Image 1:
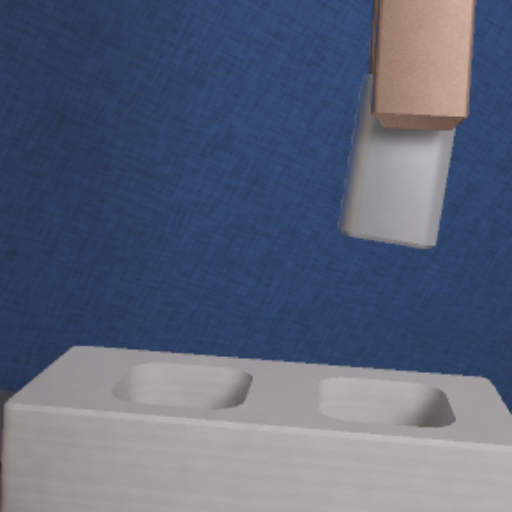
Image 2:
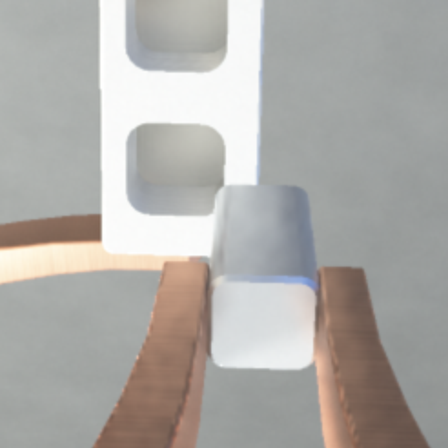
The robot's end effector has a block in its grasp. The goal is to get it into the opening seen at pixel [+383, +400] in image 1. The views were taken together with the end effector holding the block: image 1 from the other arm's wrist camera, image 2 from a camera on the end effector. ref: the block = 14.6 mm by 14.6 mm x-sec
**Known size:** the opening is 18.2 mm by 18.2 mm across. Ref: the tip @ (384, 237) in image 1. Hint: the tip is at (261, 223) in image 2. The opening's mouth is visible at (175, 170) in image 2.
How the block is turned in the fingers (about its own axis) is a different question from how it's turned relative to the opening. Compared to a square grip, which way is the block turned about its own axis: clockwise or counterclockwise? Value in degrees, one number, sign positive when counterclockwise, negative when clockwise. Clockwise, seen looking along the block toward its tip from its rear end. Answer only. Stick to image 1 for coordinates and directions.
0
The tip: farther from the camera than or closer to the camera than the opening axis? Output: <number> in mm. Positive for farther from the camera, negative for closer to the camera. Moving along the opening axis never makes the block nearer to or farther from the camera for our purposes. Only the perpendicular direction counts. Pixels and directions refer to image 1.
15.6
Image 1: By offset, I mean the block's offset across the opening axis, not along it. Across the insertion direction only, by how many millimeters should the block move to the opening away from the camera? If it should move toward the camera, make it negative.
-15.6 mm
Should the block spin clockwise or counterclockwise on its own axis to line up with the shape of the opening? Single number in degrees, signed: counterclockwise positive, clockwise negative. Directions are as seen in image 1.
0
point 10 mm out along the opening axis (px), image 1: (387, 328)
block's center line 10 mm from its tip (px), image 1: (394, 173)
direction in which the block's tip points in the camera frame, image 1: [-0.16, 0.99, 0.04]
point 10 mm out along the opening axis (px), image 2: (169, 193)
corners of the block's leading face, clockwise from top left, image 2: (219, 185), (305, 187), (301, 260), (218, 258)
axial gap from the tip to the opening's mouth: 20.4 mm
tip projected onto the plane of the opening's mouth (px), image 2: (261, 171)
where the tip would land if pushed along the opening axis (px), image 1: (376, 366)
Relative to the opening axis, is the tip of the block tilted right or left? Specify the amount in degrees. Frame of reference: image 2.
1° left
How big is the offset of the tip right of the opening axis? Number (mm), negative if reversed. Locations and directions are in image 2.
15.6
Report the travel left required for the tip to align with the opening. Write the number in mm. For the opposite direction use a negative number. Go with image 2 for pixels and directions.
15.6
